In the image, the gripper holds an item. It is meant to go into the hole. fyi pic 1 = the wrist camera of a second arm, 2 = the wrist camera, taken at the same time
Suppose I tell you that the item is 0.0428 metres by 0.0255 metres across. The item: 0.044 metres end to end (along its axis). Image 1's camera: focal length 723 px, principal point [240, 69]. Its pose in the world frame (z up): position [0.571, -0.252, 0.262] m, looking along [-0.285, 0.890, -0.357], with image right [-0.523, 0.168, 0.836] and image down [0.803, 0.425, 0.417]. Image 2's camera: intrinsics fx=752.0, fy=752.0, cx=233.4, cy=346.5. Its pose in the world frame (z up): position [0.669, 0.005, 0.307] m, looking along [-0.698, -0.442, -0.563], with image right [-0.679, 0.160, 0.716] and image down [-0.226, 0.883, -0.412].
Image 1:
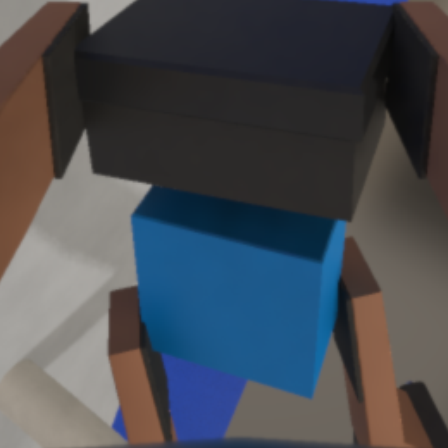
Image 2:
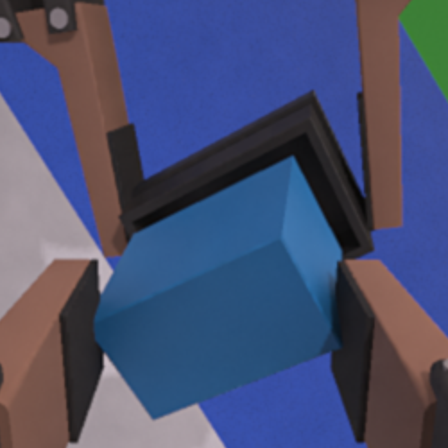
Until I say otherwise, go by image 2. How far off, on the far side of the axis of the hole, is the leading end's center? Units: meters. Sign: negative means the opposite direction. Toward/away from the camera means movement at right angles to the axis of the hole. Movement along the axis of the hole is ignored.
-0.002
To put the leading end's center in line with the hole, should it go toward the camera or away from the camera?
away
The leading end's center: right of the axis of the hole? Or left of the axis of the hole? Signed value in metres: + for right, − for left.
-0.002
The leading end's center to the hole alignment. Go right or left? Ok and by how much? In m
right, 0.002 m
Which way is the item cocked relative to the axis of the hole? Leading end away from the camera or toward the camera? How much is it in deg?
toward, 5°
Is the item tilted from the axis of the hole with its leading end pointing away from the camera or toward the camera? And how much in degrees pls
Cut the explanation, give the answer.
toward, 5°
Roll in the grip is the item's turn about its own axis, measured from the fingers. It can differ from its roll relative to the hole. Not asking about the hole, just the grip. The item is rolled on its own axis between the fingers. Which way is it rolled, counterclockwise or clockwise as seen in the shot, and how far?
Counterclockwise, 30°
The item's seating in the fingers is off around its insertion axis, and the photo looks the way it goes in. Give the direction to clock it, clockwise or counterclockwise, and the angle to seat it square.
clockwise, 30°
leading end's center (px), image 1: [242, 199]
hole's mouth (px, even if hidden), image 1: [245, 148]
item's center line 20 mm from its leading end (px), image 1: [242, 264]
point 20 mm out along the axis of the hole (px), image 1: [248, 222]
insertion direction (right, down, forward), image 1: [-0.03, -0.90, -0.44]
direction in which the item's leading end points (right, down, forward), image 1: [0.00, -0.86, -0.51]
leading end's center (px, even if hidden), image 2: [236, 241]
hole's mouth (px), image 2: [245, 234]
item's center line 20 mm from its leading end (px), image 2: [226, 279]
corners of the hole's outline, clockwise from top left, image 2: [131, 222], [305, 131], [361, 246], [193, 323]
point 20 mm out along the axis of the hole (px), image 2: [239, 262]
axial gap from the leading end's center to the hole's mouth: 0.012 m
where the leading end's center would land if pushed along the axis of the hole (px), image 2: [240, 226]
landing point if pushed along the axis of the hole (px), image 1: [241, 154]
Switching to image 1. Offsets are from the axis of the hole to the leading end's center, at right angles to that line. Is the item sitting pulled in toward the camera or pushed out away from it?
Pulled in toward the camera, 2 mm.
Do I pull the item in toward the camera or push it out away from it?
Push it out away from the camera, 2 mm.
